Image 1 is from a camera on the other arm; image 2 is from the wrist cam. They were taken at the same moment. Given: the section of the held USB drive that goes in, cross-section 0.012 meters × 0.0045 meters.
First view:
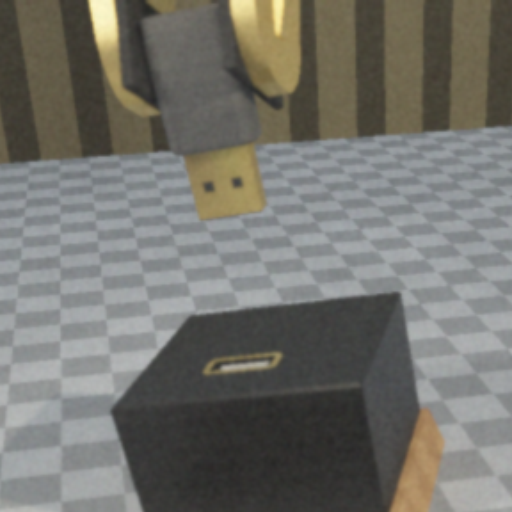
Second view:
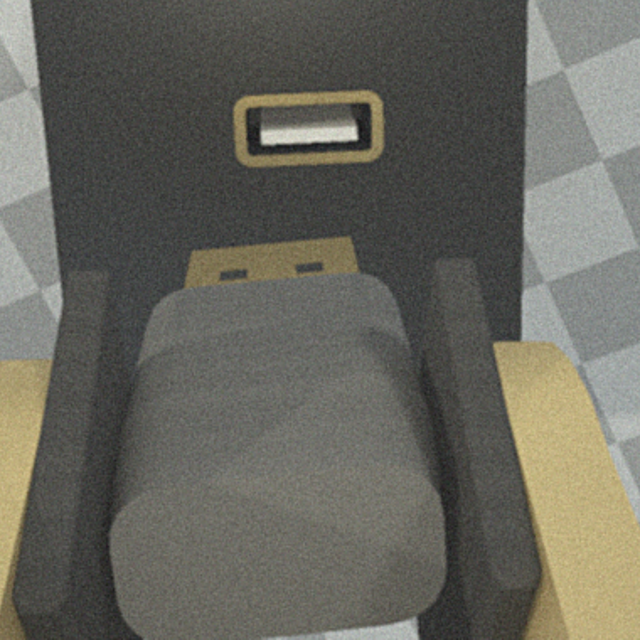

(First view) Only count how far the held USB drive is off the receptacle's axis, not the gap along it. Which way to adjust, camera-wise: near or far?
Near.
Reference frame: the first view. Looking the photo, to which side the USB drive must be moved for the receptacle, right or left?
Left
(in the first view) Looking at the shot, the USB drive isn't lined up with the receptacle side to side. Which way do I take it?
Left
